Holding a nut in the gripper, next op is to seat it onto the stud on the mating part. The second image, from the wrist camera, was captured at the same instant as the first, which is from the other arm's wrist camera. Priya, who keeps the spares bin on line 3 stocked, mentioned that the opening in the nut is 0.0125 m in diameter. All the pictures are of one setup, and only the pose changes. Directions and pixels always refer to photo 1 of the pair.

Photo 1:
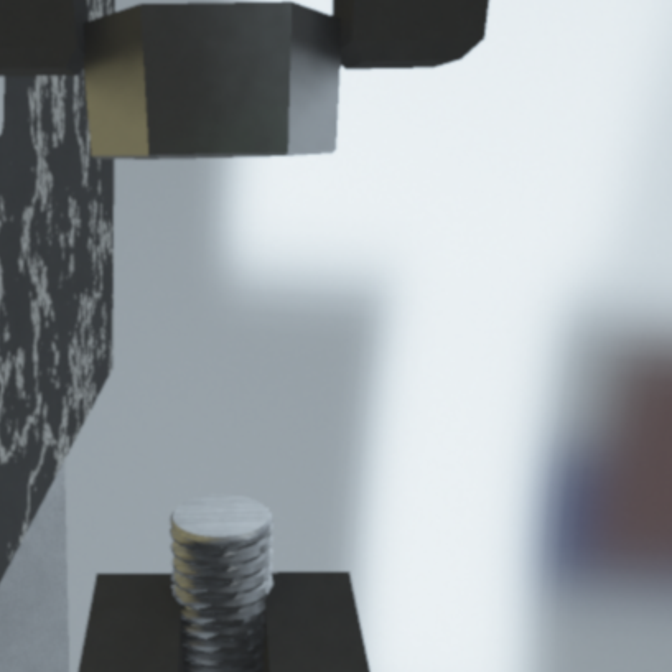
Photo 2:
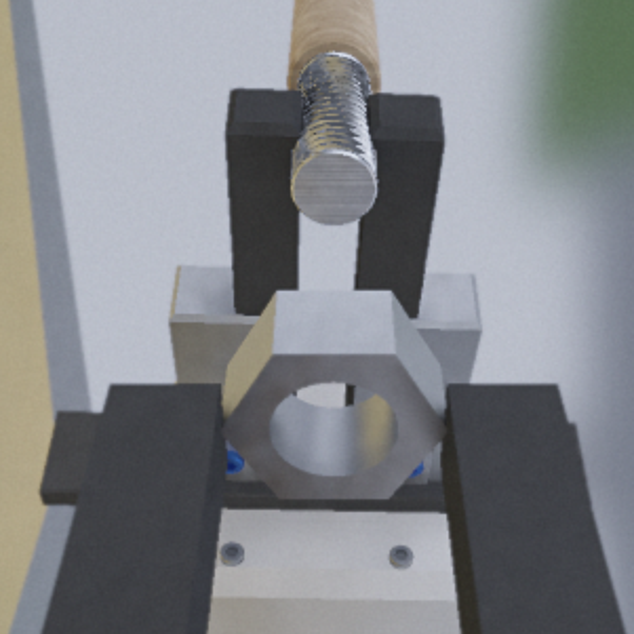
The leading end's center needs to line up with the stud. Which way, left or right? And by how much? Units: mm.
0.0 mm
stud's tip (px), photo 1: (221, 514)

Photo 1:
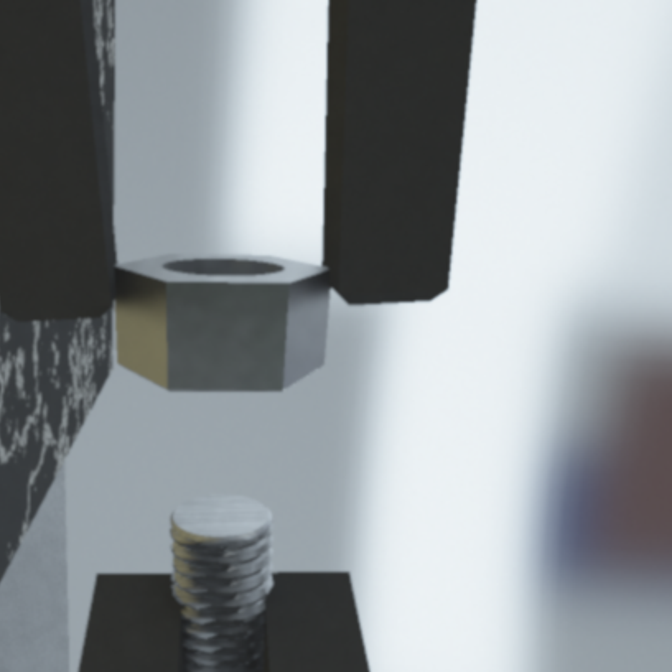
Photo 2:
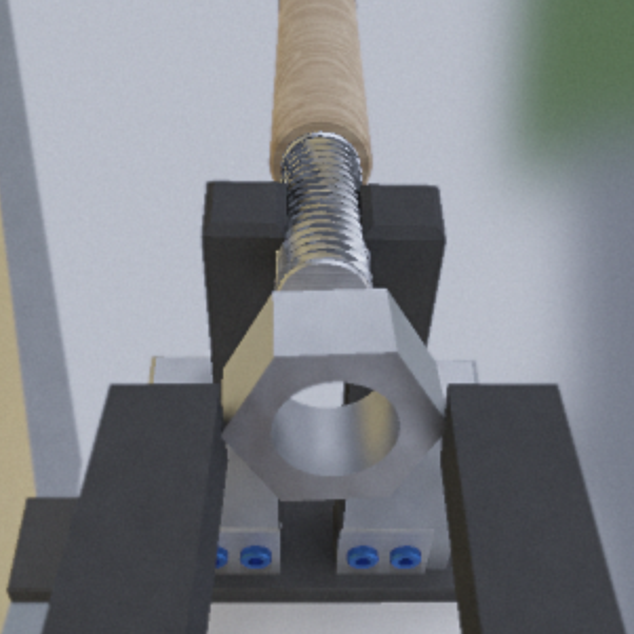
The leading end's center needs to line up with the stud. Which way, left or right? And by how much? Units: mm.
left, 0.3 mm
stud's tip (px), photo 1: (221, 514)

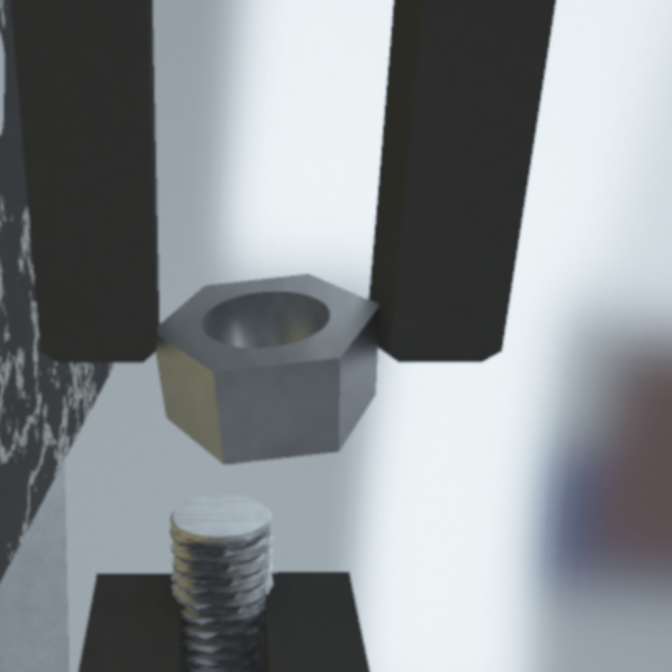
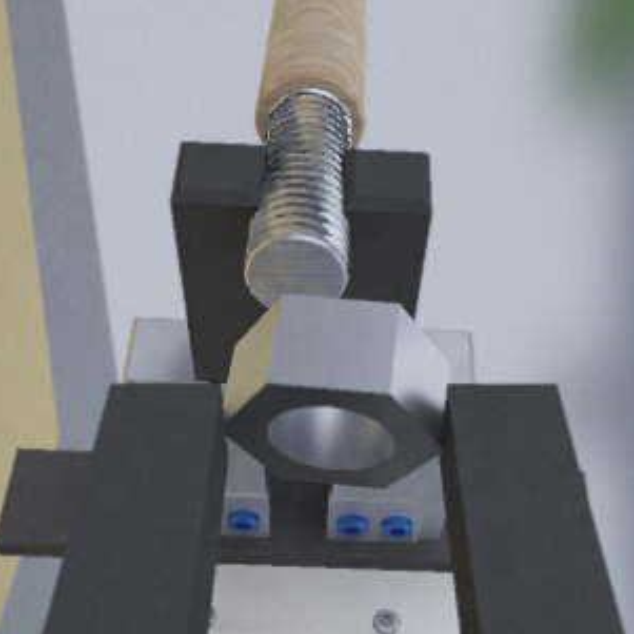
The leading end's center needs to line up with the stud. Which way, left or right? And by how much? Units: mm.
left, 5.5 mm
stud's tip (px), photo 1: (221, 514)

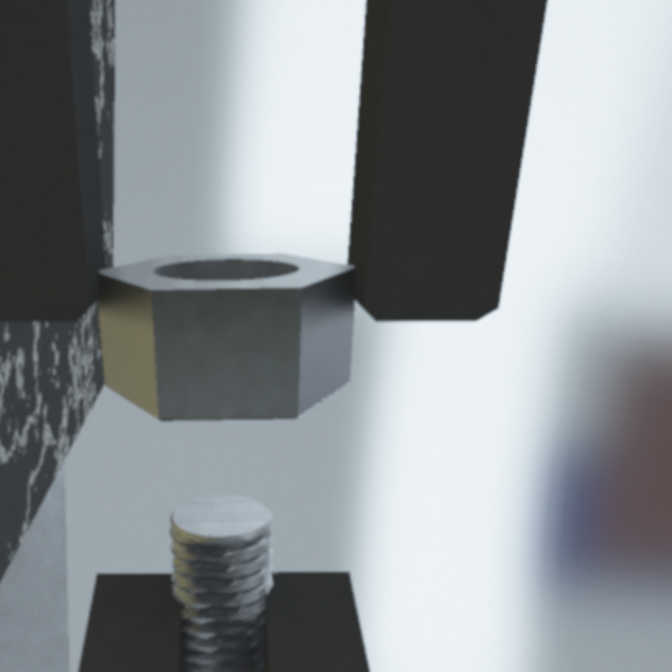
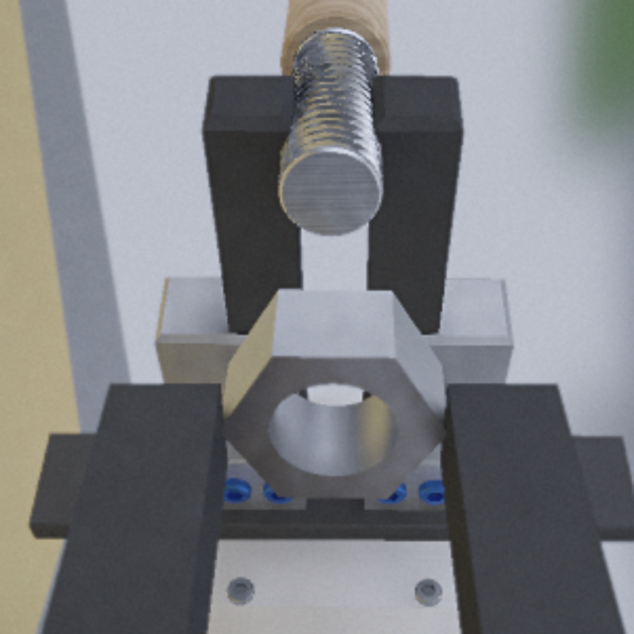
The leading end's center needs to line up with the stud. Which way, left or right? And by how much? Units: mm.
left, 0.8 mm
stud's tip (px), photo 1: (221, 514)

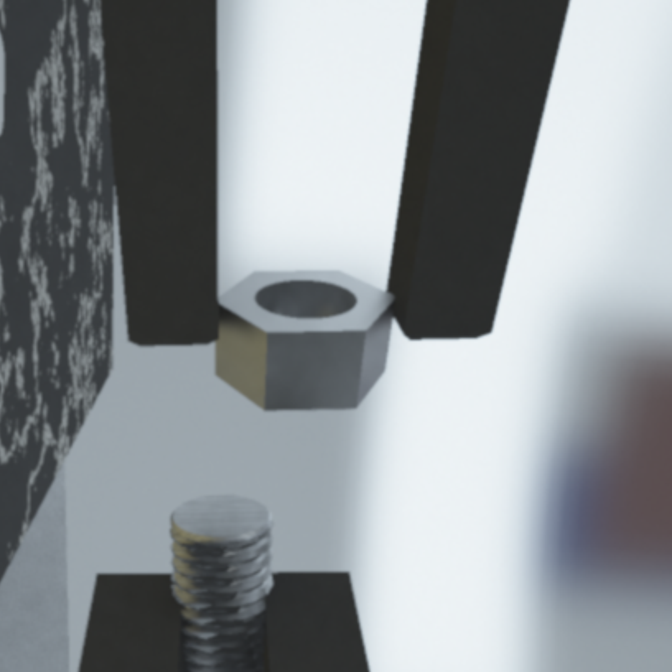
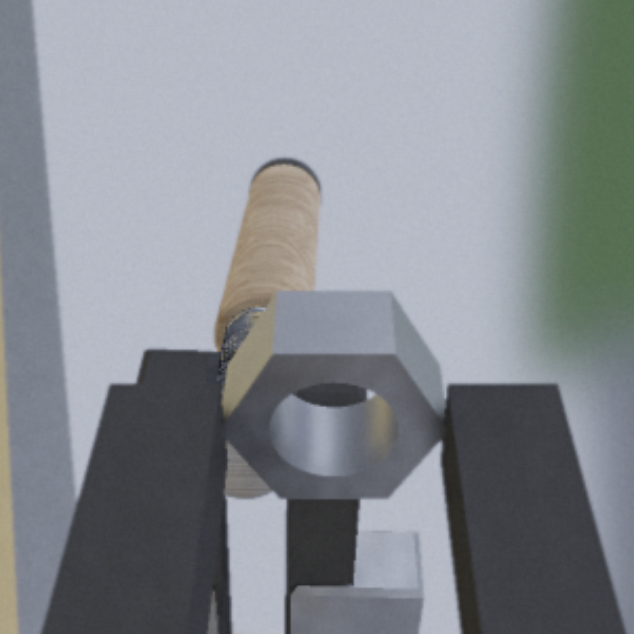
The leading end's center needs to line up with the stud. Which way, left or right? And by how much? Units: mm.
left, 9.4 mm
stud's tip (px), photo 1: (221, 514)

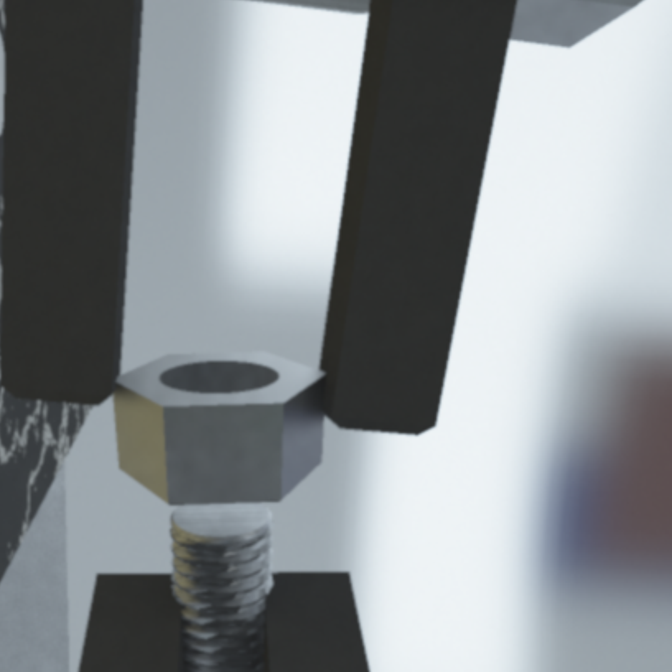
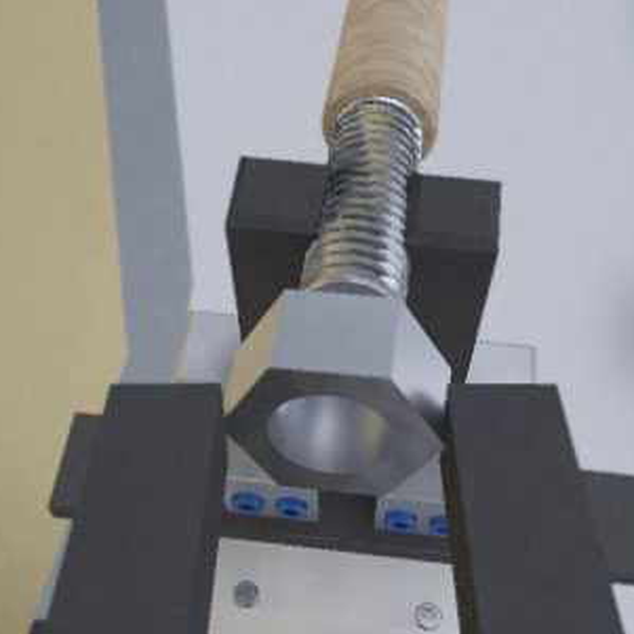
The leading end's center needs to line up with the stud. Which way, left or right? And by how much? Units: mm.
left, 0.1 mm
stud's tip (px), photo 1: (221, 514)
